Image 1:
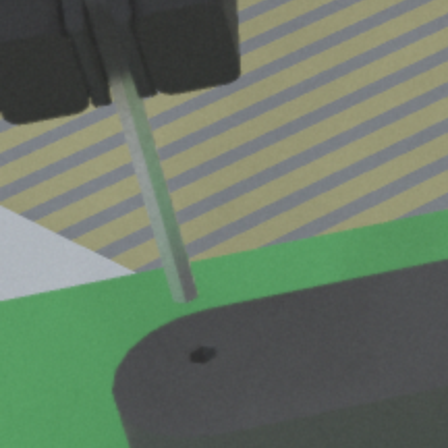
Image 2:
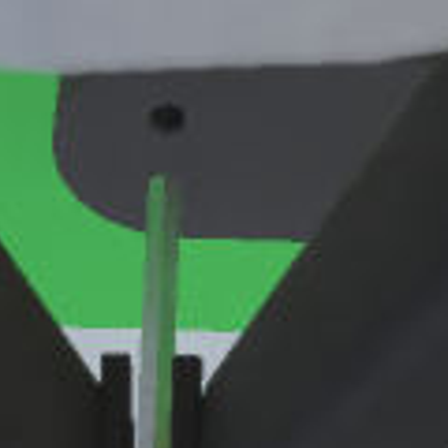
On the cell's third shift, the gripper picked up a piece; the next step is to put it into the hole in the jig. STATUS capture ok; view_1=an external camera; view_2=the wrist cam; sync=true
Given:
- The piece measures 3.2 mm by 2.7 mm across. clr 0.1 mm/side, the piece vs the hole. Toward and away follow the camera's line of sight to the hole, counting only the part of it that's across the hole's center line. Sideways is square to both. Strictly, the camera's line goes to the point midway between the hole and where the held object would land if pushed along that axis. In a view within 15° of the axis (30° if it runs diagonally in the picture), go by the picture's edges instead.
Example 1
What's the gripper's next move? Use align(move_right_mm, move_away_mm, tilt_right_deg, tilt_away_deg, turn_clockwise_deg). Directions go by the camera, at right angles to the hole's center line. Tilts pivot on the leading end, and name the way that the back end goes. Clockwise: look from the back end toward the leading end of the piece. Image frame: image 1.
align(0.0, 0.0, 0, 0, 0)
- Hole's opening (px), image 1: [202, 352]
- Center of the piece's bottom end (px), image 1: [185, 296]
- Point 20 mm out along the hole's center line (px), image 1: [161, 211]
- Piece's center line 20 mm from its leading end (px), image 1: [143, 150]
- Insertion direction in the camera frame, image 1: [0.07, 0.76, 0.64]
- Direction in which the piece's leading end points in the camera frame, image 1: [0.07, 0.76, 0.64]
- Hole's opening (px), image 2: [168, 119]
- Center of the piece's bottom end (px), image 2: [165, 184]
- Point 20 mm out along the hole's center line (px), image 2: [160, 288]
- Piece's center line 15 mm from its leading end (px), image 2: [159, 316]
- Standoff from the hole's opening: 8.1 mm
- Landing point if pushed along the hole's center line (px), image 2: [168, 119]
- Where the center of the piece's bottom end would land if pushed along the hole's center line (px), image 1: [202, 352]
